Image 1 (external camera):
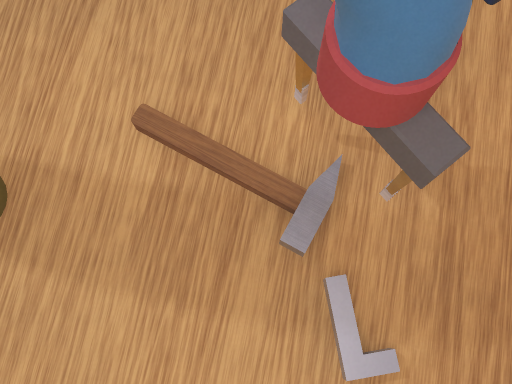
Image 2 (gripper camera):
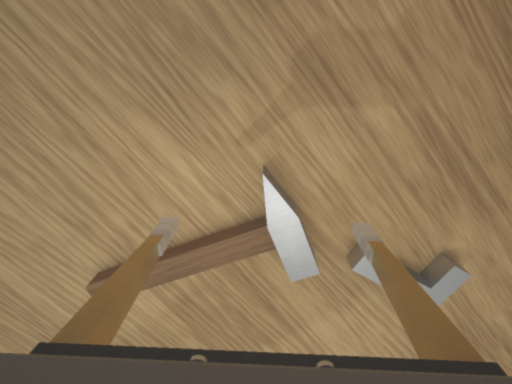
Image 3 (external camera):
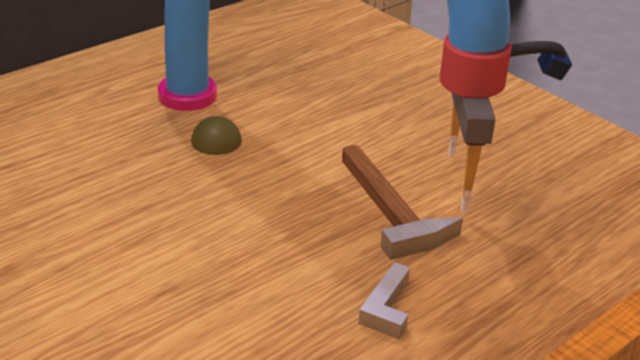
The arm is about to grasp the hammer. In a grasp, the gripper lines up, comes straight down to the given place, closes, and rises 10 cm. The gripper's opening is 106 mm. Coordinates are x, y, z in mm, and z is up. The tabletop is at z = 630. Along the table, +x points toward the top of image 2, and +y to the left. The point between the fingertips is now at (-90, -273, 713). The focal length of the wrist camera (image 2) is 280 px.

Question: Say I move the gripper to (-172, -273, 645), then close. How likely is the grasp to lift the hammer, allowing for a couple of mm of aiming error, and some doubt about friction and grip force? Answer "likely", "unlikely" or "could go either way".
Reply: unlikely
